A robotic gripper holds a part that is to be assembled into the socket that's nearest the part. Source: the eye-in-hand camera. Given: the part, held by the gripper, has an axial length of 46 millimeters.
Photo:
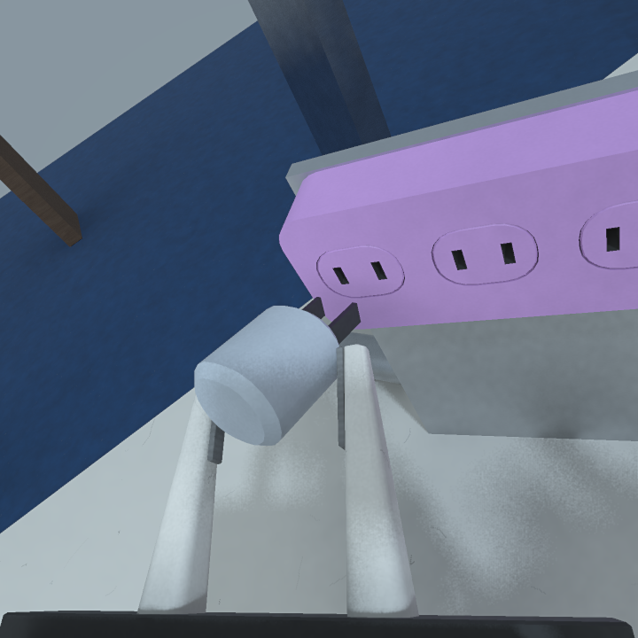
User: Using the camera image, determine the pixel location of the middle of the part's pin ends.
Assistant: [339, 308]
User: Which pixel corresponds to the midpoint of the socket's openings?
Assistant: [359, 273]
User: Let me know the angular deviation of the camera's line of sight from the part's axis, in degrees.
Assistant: 49°
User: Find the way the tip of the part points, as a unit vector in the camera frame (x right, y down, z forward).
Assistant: [0.58, -0.53, 0.63]
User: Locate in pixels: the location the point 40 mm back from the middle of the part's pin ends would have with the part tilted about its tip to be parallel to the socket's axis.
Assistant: [302, 434]
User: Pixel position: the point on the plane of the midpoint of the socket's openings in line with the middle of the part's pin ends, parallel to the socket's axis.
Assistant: [349, 271]
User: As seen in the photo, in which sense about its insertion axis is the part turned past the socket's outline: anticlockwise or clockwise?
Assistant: clockwise
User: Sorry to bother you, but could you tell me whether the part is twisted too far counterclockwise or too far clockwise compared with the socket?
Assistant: Clockwise
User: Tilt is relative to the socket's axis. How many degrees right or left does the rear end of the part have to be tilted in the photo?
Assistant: 22° right.
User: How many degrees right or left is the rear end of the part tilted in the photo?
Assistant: 22° left.
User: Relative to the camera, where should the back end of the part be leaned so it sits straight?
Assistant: Away from the camera
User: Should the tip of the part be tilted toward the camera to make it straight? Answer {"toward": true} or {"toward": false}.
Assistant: {"toward": true}
